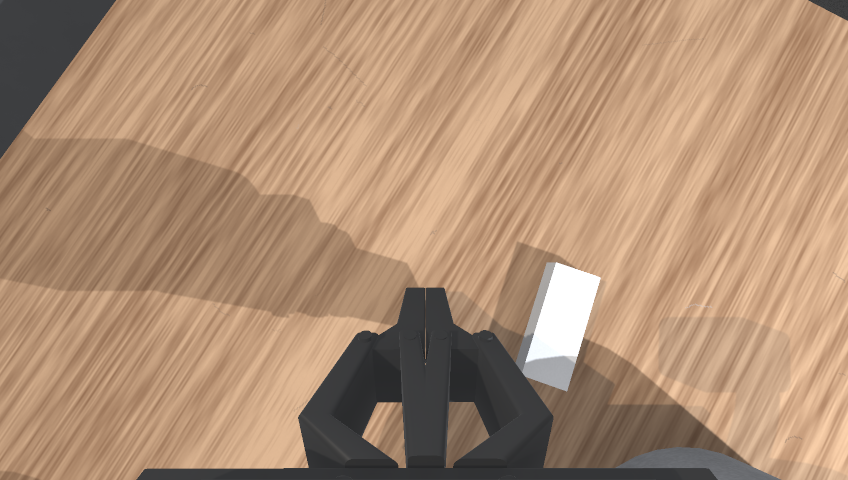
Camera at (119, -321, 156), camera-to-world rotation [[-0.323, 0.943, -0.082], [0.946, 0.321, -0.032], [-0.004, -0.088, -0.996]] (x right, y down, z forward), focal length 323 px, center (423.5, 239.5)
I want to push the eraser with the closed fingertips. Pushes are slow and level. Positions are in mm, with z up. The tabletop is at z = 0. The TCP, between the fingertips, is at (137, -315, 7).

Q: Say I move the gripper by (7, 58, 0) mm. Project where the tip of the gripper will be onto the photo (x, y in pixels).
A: (542, 367)

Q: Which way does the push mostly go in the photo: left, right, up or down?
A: right

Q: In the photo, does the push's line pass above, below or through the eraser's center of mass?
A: Below it

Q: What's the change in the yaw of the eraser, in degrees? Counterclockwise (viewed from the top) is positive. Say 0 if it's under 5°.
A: 36

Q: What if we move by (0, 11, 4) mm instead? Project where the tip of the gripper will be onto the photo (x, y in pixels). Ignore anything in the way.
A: (449, 320)
